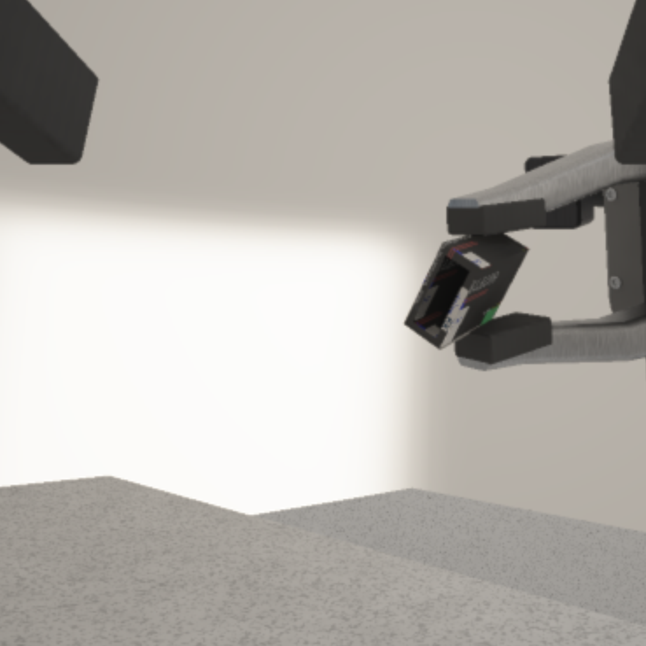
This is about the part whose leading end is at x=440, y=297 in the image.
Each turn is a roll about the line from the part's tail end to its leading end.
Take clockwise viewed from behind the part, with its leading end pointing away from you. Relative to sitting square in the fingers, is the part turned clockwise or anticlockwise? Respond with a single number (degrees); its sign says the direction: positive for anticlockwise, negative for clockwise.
31.5
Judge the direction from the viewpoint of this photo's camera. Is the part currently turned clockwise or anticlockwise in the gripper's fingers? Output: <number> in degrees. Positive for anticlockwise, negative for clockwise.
-31.5
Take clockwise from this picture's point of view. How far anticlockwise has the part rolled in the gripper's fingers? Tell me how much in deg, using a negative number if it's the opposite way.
-31.5
